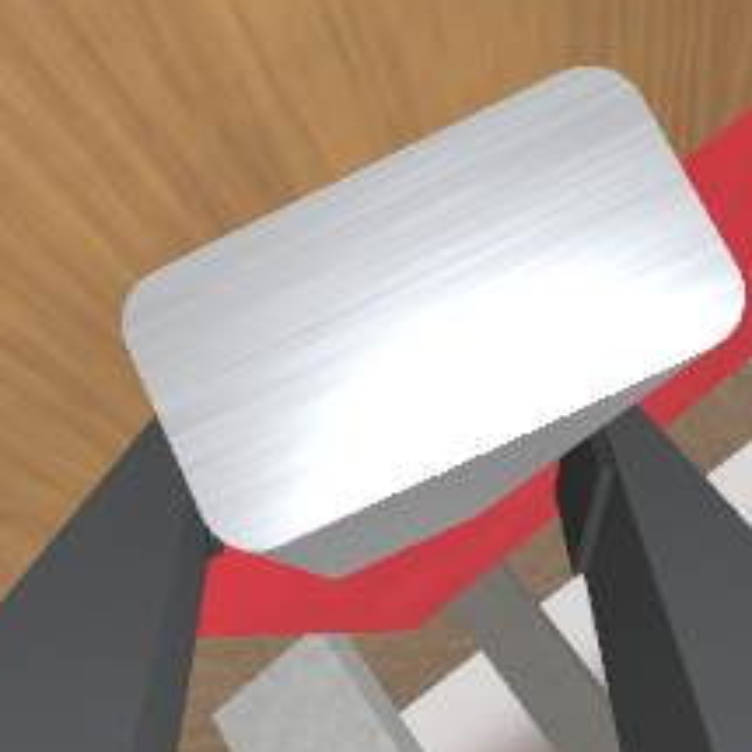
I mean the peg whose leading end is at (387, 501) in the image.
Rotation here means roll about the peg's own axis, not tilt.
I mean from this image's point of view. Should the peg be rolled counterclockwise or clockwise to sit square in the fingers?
Clockwise
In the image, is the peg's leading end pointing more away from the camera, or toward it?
Away
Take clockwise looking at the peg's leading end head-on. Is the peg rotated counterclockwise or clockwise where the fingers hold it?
Clockwise
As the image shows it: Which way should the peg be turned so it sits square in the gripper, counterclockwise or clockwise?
Clockwise
